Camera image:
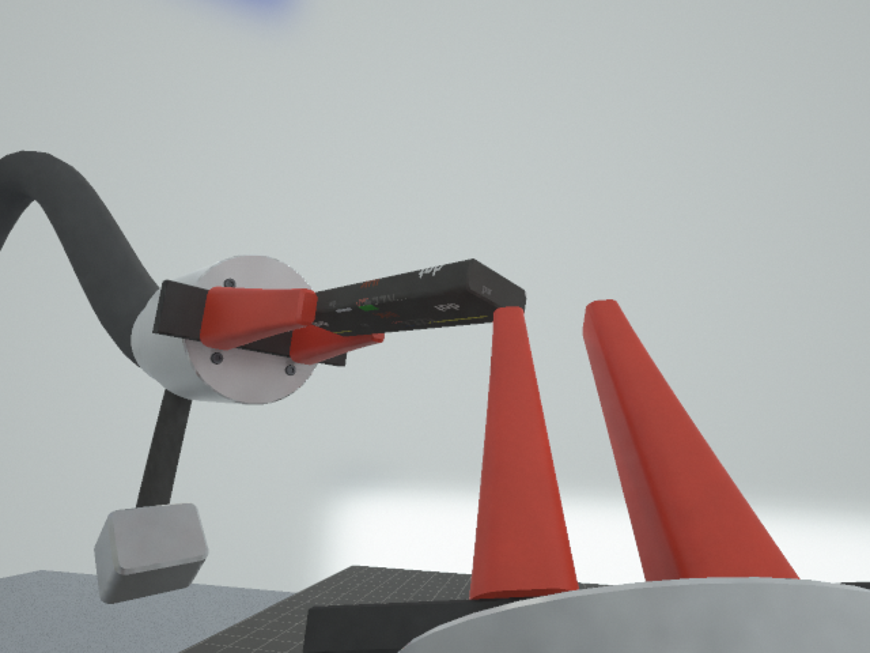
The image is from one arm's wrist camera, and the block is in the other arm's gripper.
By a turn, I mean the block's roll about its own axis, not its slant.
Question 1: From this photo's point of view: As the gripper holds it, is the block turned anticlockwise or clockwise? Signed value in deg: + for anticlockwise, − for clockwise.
-7
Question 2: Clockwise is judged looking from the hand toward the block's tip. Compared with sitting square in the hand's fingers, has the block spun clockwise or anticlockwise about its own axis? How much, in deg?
anticlockwise, 7 degrees
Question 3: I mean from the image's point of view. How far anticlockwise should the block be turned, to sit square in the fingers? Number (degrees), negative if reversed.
+7
